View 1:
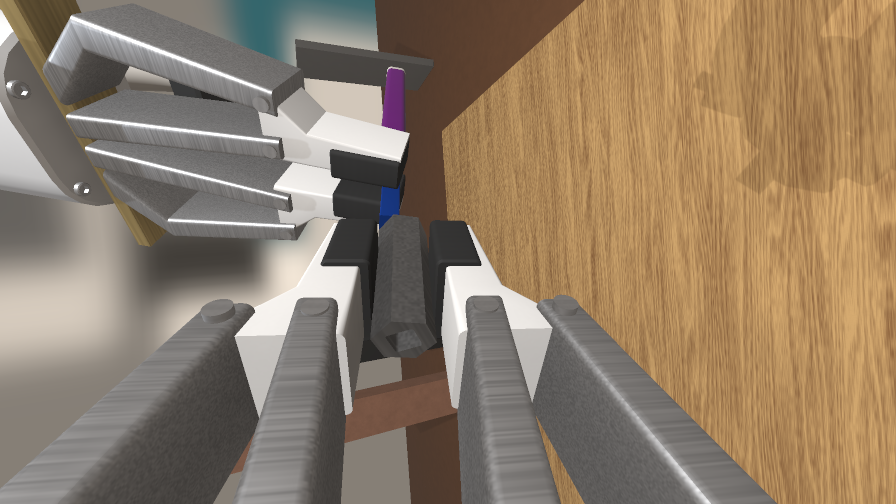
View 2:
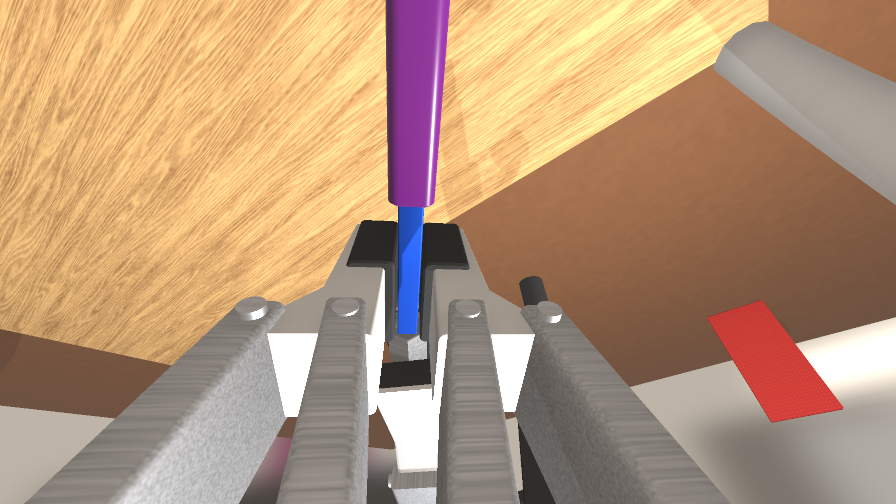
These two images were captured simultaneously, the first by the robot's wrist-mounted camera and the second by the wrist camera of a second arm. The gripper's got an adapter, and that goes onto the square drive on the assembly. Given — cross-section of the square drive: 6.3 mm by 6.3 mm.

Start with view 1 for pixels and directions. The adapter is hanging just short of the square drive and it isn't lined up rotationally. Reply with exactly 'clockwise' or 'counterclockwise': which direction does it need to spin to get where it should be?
clockwise
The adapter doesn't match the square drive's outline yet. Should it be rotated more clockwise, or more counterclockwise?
It should be rotated more clockwise.
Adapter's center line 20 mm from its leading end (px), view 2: (409,357)
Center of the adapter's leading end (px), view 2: (406,323)
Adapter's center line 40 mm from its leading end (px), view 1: (404,335)
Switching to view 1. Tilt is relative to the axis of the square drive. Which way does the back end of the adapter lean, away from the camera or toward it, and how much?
Toward the camera, 4 degrees.
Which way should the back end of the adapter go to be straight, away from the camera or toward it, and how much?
Away from the camera, 4 degrees.
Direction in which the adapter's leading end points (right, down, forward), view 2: [0.03, -0.79, -0.61]
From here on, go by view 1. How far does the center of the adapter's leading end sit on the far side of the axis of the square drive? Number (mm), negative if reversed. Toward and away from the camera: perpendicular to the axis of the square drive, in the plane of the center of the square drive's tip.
+0.5
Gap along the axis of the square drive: 3.7 mm
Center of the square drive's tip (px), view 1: (389,223)
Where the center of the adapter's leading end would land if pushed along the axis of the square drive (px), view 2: (407,316)
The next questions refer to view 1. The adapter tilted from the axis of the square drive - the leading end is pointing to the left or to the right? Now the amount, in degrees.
0 degrees
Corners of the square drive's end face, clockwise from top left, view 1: (379,214), (399,216), (398,231), (378,230)
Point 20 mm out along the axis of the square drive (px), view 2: (406,362)
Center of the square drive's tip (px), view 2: (407,326)
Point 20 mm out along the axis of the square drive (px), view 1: (387,267)
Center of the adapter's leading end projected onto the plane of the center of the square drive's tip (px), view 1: (403,225)
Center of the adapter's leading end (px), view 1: (403,232)
